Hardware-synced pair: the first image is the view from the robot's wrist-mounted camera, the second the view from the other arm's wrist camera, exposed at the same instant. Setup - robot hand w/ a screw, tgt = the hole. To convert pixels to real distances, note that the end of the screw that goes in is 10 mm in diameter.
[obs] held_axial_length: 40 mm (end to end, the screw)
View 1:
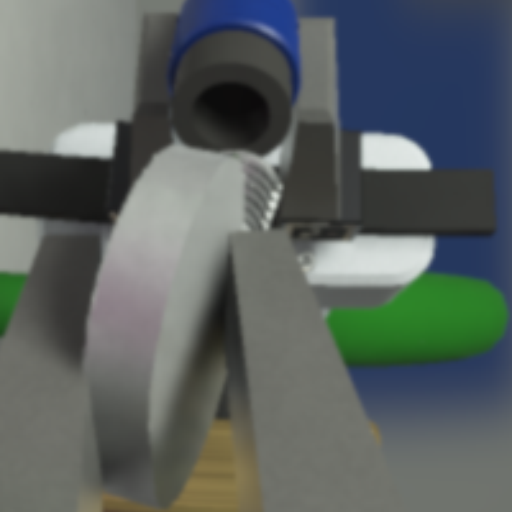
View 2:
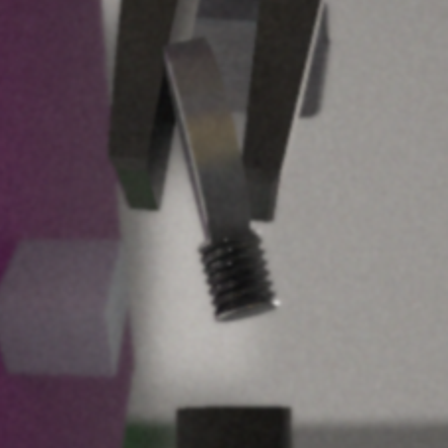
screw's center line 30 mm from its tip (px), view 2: (199, 127)
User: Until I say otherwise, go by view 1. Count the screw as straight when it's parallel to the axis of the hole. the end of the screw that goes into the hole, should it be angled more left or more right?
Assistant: left
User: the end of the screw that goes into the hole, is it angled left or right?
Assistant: right
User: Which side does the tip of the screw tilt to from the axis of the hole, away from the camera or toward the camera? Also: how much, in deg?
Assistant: toward, 4.7°
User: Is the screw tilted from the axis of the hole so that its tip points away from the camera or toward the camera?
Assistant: toward
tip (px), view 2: (247, 314)
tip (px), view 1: (242, 180)
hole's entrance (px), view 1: (230, 115)
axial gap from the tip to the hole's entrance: 13.4 mm
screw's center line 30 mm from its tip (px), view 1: (157, 376)
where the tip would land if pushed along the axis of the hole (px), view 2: (248, 408)
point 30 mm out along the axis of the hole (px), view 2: (231, 208)
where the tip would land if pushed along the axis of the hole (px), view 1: (246, 119)
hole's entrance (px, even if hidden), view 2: (233, 408)
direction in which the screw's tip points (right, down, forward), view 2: [0.23, 0.96, -0.15]
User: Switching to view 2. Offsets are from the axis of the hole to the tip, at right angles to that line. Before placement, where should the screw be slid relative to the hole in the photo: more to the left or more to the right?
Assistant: It should be slid more to the left.
